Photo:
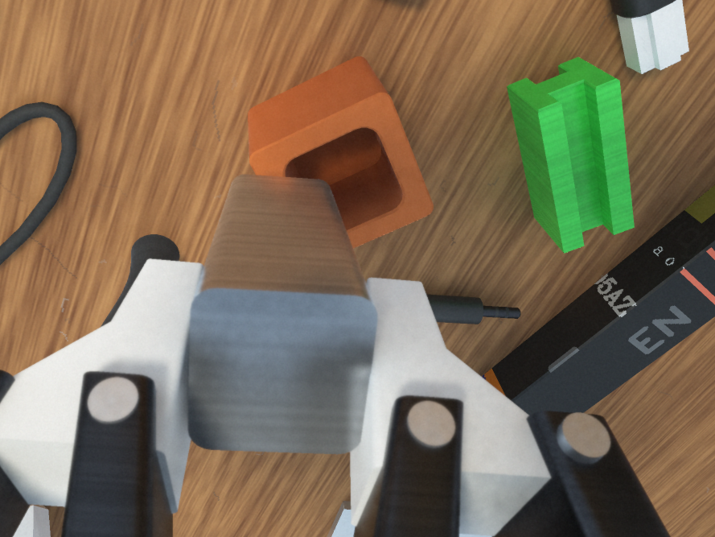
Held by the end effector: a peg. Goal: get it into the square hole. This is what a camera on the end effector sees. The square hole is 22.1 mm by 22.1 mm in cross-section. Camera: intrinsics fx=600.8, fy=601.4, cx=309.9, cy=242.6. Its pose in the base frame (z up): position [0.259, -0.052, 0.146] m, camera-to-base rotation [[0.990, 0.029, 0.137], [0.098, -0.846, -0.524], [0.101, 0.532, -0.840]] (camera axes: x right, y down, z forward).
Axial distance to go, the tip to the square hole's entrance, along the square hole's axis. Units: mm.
16.3 mm
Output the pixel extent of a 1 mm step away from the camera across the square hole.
4.0
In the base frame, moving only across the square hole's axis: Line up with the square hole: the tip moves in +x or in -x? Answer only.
+x
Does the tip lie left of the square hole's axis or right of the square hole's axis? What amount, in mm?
Left, 15.3 mm
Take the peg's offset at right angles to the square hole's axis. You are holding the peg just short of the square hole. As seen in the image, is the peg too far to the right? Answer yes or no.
No
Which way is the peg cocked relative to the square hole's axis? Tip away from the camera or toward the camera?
Away
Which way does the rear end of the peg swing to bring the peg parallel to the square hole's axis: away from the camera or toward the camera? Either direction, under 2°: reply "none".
Away
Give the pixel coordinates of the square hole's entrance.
(345, 186)
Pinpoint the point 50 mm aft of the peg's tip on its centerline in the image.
(280, 345)
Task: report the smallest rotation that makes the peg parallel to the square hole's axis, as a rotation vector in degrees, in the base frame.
[14, 4, 0]
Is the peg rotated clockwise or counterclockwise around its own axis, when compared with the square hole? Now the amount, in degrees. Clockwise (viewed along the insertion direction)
Clockwise, 30°
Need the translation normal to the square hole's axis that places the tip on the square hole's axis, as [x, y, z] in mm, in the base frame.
[15.6, 1.1, 0.0]
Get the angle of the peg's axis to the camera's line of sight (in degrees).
16°
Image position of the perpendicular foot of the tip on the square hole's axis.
(357, 223)
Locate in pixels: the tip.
(279, 225)
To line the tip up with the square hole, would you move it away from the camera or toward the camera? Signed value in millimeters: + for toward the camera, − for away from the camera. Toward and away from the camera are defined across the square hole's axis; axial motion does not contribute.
-3.5
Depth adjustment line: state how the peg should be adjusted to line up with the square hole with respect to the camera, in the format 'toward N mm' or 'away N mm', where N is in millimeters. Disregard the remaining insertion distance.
away 3.5 mm
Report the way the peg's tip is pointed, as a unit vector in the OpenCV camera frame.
[-0.05, -0.31, 0.95]
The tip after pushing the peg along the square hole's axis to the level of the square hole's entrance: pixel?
(274, 187)
